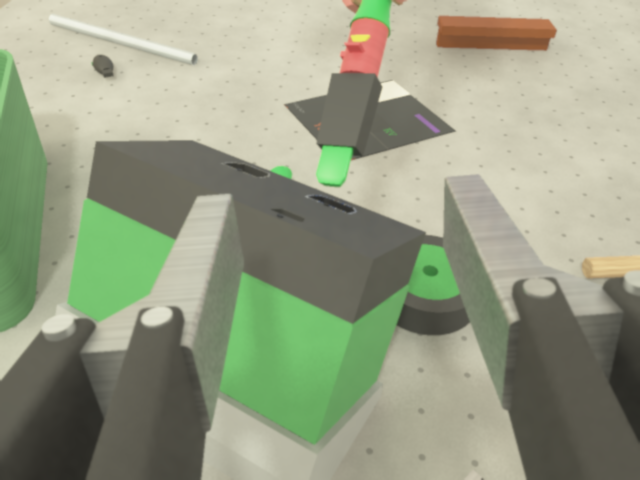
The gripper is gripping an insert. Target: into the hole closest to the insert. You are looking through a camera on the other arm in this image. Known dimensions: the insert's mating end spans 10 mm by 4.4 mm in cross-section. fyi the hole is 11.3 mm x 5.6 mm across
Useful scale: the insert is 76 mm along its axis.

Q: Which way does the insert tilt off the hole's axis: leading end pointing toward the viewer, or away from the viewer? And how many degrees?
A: toward, 30 deg
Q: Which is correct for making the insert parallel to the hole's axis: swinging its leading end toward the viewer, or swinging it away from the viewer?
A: away
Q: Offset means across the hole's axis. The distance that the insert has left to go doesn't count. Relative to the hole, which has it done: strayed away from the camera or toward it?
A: away
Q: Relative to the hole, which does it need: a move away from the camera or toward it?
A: toward
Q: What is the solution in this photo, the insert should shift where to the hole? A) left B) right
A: A
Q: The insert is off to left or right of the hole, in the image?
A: Right
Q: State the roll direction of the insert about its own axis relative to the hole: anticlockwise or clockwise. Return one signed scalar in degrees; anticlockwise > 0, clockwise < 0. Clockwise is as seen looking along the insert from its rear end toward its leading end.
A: -4
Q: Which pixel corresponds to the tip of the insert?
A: [330, 185]
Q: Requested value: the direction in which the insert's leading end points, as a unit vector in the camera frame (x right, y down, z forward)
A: [-0.23, 0.95, -0.23]
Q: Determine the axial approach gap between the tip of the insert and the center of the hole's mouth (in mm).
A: 11.8 mm
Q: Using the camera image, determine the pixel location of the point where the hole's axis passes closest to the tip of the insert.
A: [299, 178]
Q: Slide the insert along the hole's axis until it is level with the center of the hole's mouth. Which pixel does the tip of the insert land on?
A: [320, 220]
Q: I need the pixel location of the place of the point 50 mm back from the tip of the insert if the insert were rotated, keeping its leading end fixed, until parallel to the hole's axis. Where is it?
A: [378, 18]
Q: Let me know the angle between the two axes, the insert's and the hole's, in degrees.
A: 30 deg
